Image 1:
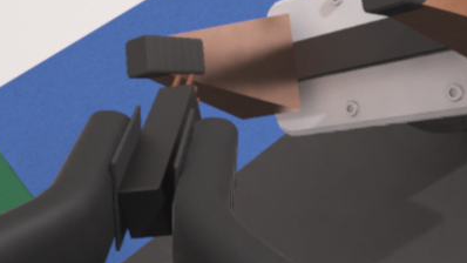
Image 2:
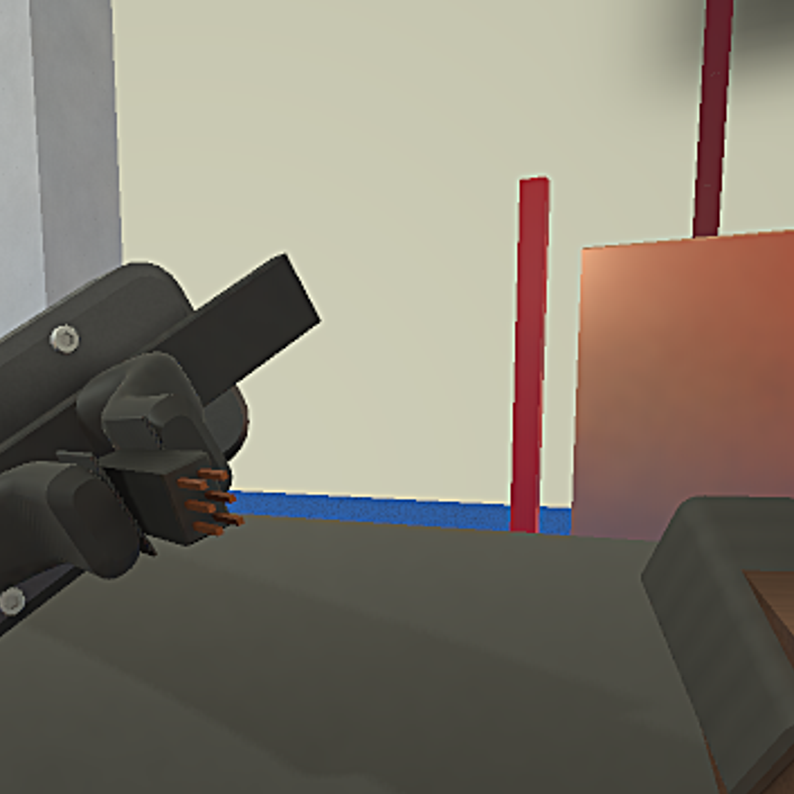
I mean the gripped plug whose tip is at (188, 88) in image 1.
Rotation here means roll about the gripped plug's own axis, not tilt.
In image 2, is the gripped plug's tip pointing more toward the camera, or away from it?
Toward
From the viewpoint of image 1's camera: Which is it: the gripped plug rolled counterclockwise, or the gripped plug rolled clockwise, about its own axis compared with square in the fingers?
Counterclockwise
